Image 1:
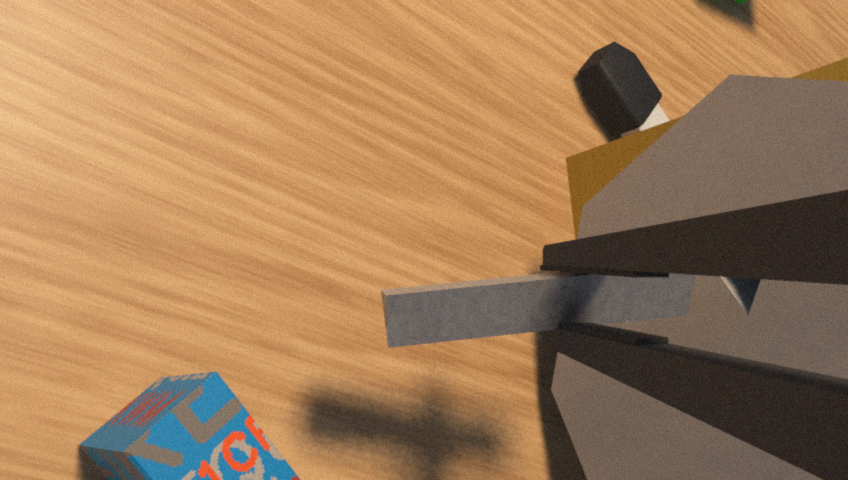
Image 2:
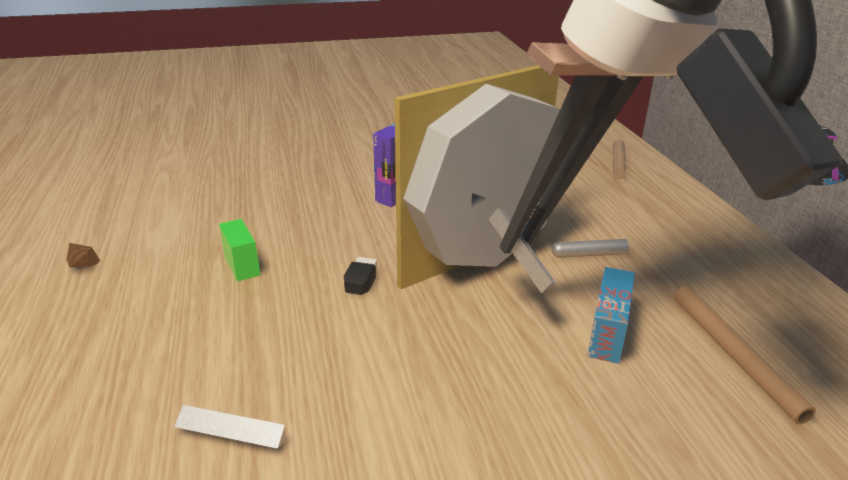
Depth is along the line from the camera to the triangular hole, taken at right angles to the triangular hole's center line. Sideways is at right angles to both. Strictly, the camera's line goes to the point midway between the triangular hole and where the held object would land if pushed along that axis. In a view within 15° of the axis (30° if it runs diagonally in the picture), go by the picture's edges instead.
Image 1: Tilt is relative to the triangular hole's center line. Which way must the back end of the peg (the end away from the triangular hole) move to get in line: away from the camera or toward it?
Toward it

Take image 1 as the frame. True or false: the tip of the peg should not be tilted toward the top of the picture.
True

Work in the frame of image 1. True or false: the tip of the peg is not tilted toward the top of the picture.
False

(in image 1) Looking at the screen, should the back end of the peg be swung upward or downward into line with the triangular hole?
upward

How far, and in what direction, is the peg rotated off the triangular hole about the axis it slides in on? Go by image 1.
10 degrees clockwise
